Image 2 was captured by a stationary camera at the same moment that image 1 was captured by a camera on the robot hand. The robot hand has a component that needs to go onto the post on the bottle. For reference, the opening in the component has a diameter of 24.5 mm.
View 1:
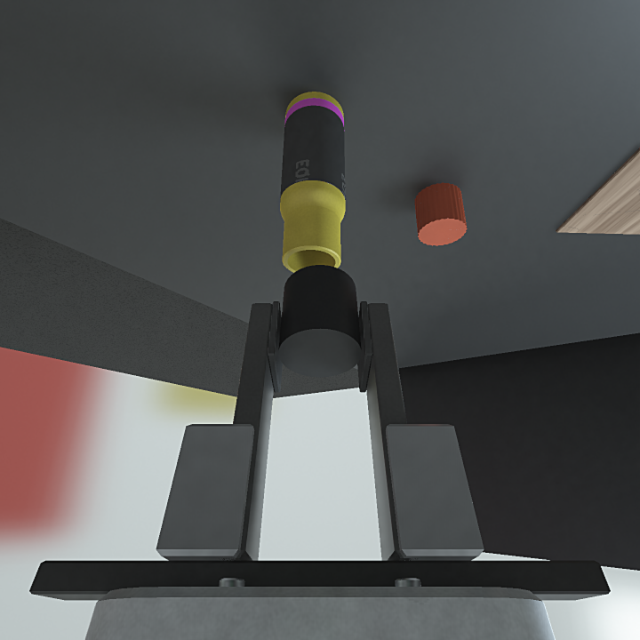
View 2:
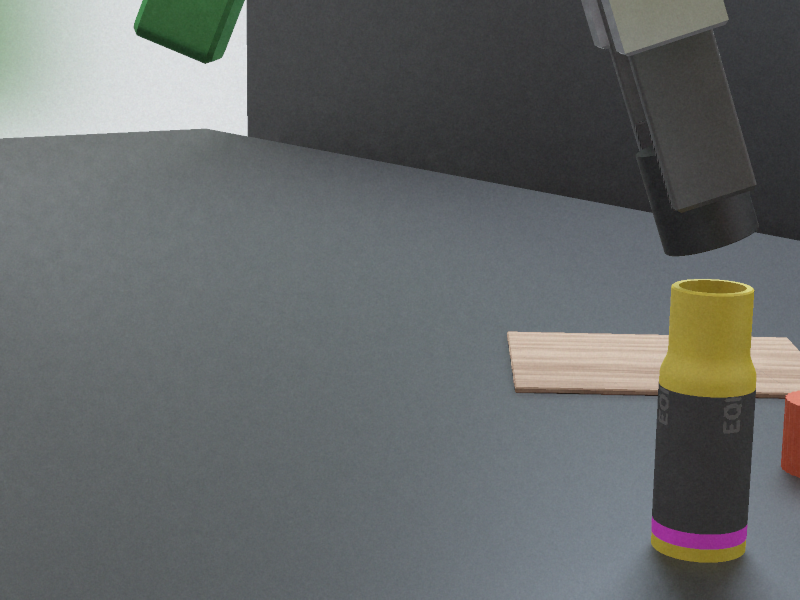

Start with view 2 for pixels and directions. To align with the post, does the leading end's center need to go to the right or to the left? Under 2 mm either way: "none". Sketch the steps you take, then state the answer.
Leading end at [711, 239], post at [712, 286]
Gap along the axis ≈ 12.9 mm
Pushed straight on, it lands at [709, 284]
Its miss has a component of 3.8 px to the left
Scale that way ≈ 3.55 px/mm
Offset = 3.8 / 3.55 = 1.1 mm
=> none
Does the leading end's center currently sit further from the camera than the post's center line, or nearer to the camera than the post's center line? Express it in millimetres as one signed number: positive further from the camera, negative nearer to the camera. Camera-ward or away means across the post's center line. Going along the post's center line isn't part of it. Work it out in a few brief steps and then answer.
View 2: leading end at [711, 239], post at [712, 286]
View 1: leading end at [320, 291], post at [311, 262]
Let g be the gap along the axis, d the offset away from view 2's camera, and s the offset to the right in view 2
s ≈ -1.1 mm
In view 2 it looks 13.3 mm out along the axis: 0.98 g + 0.19 d = 13.3
In view 1 it looks 3.5 mm across the axis (right is positive): 0.99 d - 0.16 s = 3.5
Solving: g = 12.9 mm, d = 3.4 mm
=> 3.4
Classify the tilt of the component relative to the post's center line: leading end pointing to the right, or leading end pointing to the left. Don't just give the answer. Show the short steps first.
Leading end at [711, 239]
10 mm back along its center line: [701, 207]
If it were straight, that would be at [713, 205]
The difference has a component of 11.5 px to the left
At about 3.57 px/mm, that's 11.5 / 3.57 = 3.2 mm
Its rear end leans asin(3.2 / 10) = 19° that way, so its leading end points to the right
=> right
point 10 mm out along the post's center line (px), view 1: [311, 285]
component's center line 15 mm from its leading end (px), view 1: [320, 321]
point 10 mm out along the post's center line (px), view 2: [714, 252]
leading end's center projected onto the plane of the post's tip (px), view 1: [320, 262]
